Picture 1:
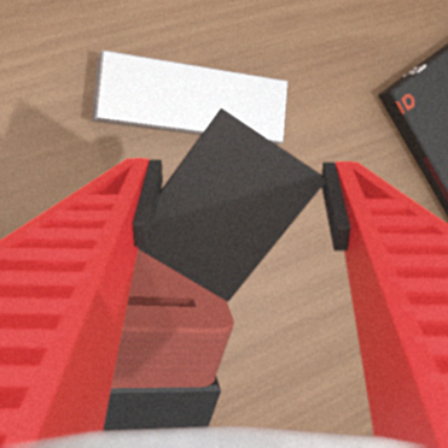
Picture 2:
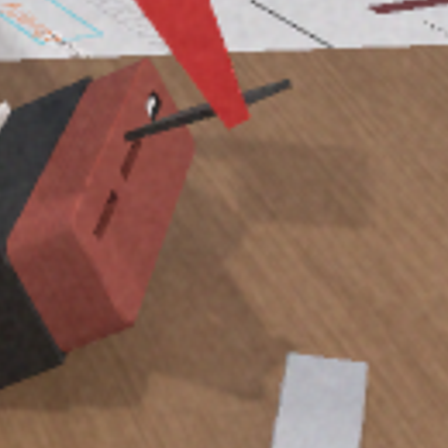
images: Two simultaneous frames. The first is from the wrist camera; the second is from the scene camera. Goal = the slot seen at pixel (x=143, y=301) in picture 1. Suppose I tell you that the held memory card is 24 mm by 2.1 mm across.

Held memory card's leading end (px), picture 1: [177, 270]
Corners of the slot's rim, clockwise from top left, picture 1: [88, 294], [193, 298], [196, 307], [89, 303]
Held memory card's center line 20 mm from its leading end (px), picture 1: [236, 193]
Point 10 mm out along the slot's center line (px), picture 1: [152, 266]
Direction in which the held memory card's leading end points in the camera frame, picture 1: [-0.58, 0.77, 0.26]
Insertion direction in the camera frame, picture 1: [-0.27, 0.87, 0.41]
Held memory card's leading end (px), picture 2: [154, 126]
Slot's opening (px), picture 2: [106, 215]
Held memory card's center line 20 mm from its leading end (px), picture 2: [221, 106]
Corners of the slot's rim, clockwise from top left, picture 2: [112, 188], [118, 199], [99, 244], [93, 232]
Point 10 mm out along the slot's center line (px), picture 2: [143, 200]
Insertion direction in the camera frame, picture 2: [-0.88, 0.39, 0.26]
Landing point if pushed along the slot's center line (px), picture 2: [75, 159]
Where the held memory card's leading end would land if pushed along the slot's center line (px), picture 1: [154, 350]

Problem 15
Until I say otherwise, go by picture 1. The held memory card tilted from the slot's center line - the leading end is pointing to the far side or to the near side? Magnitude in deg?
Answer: 6.7 degrees to the near side

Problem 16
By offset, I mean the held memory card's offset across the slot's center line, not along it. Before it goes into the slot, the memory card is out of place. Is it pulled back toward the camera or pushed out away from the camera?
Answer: Pulled back

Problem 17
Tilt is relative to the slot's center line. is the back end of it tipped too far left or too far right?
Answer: right

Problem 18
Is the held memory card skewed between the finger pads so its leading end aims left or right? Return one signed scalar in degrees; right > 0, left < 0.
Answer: -34.7

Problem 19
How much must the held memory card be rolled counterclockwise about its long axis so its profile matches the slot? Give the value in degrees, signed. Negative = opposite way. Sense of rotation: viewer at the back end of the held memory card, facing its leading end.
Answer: 16.4

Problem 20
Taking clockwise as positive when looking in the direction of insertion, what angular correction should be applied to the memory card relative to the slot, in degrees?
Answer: -16.4°

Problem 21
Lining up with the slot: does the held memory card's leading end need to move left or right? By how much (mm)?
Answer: 5.3 mm left

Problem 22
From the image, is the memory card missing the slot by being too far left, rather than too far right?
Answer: No

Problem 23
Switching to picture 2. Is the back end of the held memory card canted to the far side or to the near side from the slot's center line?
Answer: Near side
